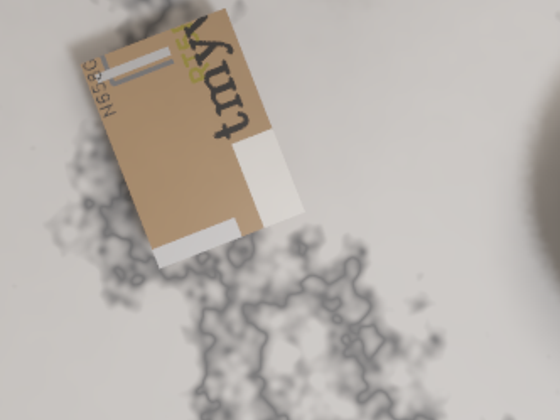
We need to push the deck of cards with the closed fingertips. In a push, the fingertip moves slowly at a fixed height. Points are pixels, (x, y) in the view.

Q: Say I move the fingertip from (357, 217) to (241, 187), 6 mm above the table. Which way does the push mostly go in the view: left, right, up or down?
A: left

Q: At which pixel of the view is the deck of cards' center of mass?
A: (191, 137)

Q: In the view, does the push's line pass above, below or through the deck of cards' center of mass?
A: Below it

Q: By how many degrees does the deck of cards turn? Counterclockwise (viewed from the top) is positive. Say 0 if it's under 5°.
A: -21
